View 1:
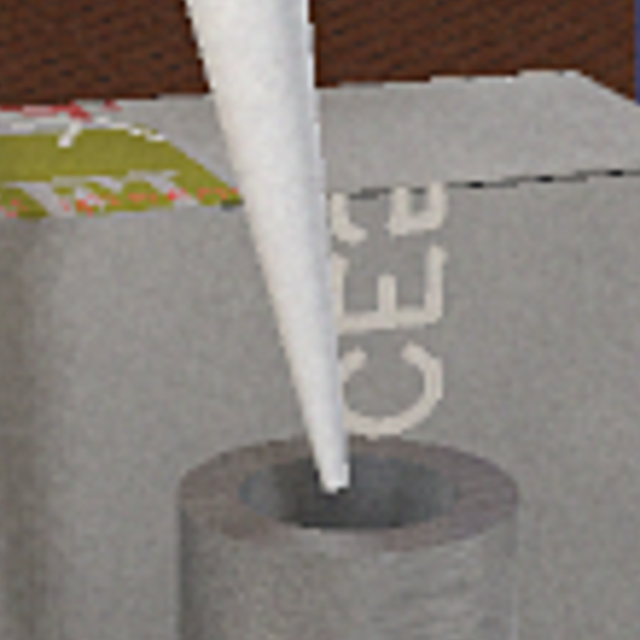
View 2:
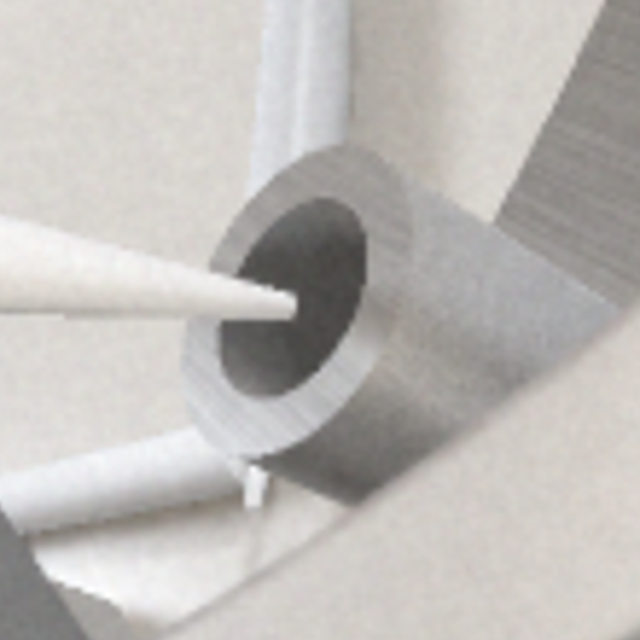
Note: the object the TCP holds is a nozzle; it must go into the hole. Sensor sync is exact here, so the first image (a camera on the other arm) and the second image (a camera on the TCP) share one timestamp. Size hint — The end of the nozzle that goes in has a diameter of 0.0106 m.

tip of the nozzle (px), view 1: x=336, y=486
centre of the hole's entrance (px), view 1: x=350, y=492
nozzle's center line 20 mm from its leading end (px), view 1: x=293, y=248
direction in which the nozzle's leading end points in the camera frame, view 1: [0.14, 0.97, 0.19]
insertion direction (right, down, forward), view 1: [-0.08, 0.94, 0.33]
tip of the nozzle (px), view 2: x=288, y=306
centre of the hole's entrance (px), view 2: x=290, y=297
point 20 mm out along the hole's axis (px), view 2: x=114, y=205
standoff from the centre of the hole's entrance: 0.4 mm
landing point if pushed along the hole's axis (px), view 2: x=291, y=308
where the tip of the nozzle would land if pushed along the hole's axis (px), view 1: x=336, y=491

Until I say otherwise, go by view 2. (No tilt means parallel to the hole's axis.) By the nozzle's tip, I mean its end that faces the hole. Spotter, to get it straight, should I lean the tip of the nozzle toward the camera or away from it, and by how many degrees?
Toward the camera, 3°

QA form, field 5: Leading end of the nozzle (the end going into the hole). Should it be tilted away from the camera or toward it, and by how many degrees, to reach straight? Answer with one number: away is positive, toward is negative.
-3°

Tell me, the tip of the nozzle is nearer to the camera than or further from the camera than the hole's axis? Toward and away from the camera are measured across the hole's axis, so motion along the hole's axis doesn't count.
nearer
